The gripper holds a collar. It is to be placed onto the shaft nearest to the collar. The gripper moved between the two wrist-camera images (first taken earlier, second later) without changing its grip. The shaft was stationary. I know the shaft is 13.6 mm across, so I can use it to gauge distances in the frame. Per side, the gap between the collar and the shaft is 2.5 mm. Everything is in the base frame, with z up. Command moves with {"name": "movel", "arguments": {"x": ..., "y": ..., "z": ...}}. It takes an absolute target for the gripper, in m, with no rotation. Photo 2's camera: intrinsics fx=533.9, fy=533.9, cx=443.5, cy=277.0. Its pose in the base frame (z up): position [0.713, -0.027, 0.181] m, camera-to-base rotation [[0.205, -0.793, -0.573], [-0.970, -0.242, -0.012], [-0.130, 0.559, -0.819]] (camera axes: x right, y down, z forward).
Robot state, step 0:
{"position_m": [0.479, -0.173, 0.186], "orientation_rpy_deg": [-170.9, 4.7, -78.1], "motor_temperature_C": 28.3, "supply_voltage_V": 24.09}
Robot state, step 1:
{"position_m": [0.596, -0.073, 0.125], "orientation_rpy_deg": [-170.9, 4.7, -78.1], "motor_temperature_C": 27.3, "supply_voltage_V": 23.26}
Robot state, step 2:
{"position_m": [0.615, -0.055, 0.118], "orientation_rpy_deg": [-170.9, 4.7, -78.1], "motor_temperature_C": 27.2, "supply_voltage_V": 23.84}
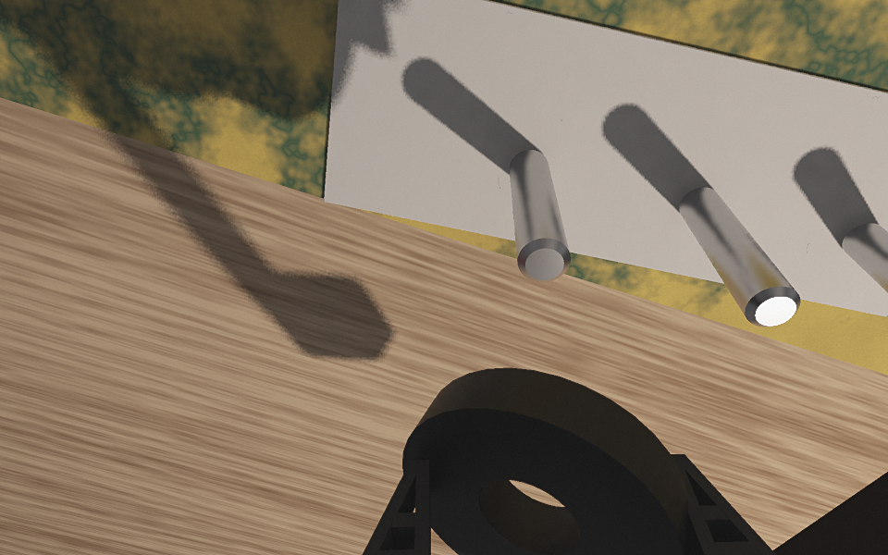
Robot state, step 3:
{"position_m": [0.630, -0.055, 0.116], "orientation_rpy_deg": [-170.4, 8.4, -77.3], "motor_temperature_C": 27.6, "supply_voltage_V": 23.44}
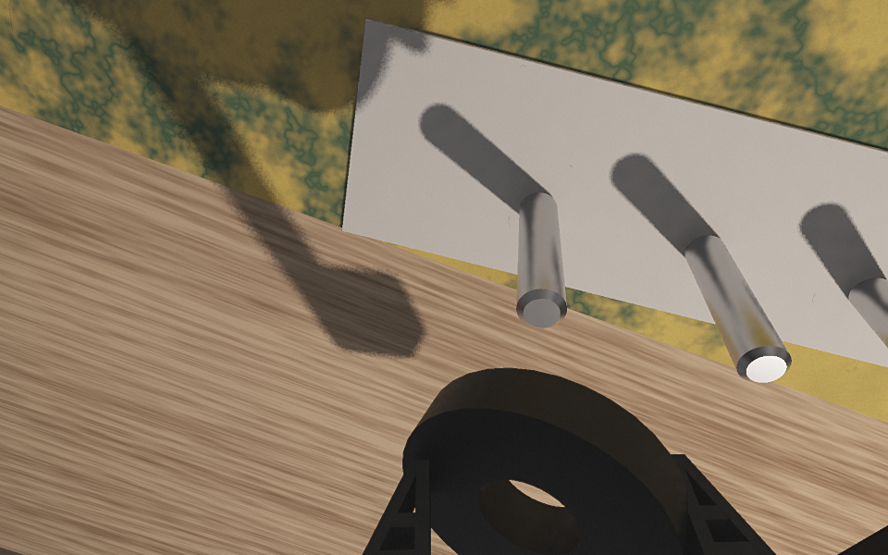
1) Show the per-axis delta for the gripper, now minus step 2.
[0.015, 0.000, -0.002]

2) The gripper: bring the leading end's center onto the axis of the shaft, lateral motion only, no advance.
{"name": "movel", "arguments": {"x": 0.629, "y": -0.056, "z": 0.116}}
